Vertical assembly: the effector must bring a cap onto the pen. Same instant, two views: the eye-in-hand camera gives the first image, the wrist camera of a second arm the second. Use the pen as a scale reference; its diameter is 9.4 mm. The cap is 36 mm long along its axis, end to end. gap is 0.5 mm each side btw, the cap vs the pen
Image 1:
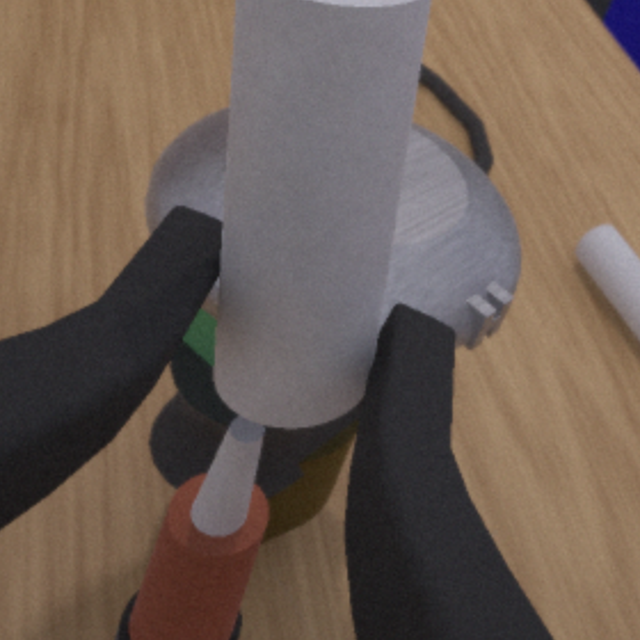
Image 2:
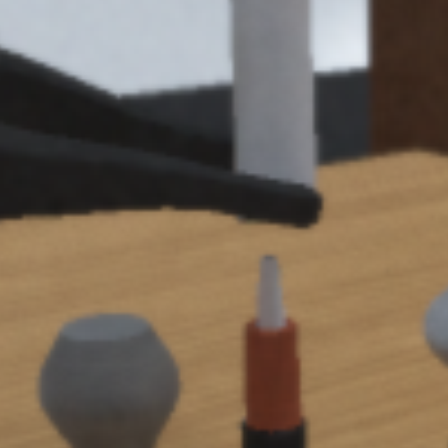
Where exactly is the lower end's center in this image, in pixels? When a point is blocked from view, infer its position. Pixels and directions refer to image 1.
[294, 373]

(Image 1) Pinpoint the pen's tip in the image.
[247, 429]

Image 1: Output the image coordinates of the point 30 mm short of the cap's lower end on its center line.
[330, 44]

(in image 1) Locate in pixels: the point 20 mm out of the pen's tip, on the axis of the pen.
[307, 249]

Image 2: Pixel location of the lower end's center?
[277, 222]

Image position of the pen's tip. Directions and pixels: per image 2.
[268, 258]

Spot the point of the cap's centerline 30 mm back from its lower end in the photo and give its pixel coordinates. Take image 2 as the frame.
[271, 23]

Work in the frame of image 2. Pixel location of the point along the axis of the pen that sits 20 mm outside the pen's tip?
[264, 132]

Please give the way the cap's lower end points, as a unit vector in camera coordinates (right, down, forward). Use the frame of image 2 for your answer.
[0.03, 0.98, 0.17]

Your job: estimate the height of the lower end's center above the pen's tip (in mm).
6 mm

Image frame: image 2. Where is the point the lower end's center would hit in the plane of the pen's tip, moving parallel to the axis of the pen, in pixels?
[278, 261]

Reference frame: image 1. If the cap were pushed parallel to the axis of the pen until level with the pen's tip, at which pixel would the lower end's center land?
[276, 424]

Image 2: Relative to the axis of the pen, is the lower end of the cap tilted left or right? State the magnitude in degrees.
0°

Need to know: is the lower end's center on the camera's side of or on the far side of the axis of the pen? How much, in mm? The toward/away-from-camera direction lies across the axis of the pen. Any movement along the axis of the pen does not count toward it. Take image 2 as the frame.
camera's side, 2 mm

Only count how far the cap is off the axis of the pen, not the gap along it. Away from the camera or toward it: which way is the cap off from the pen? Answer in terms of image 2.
toward

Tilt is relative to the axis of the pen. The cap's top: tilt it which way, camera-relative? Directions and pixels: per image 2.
Toward the camera.

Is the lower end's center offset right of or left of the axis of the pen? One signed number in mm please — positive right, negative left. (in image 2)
2
